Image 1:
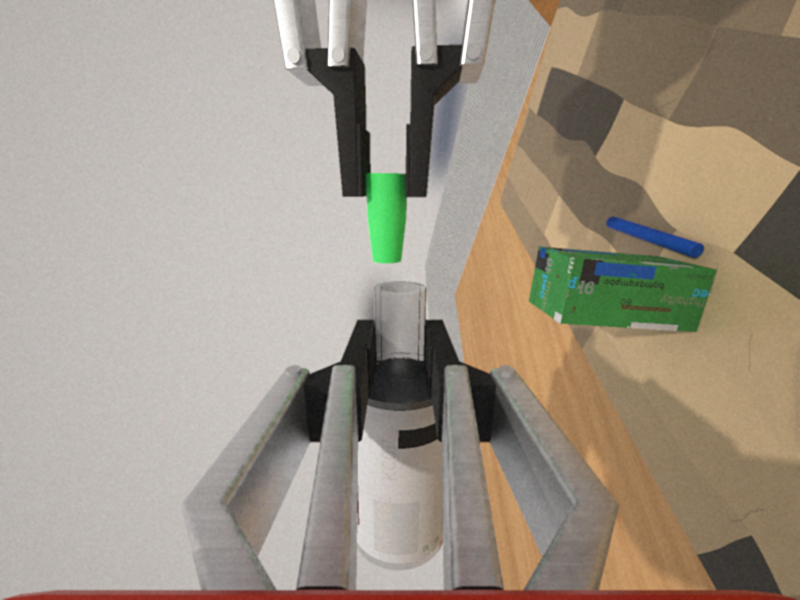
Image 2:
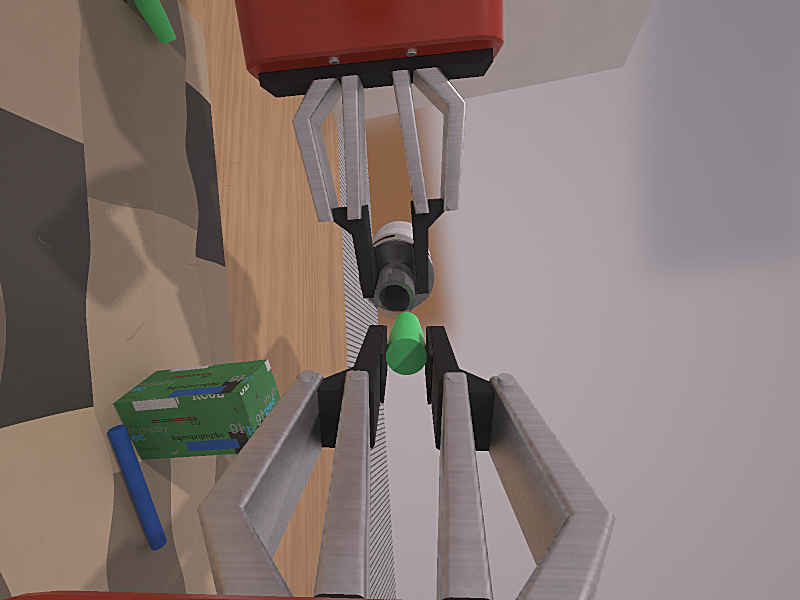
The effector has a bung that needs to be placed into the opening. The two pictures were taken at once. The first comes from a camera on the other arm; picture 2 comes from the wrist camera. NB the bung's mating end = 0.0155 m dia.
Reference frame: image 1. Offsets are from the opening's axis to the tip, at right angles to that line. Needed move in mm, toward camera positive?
10 mm

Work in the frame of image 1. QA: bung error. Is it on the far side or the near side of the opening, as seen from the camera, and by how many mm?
Far side, 10 mm
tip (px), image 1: (387, 260)
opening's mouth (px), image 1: (400, 287)
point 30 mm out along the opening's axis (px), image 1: (400, 208)
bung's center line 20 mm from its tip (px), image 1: (386, 210)
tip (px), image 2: (406, 323)
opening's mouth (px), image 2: (394, 299)
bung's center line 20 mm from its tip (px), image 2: (406, 341)
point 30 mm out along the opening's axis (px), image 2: (391, 323)
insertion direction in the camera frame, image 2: [0.02, -0.34, 0.94]
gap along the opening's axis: 9 mm
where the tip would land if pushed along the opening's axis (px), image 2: (406, 316)
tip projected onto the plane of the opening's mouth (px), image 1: (387, 281)
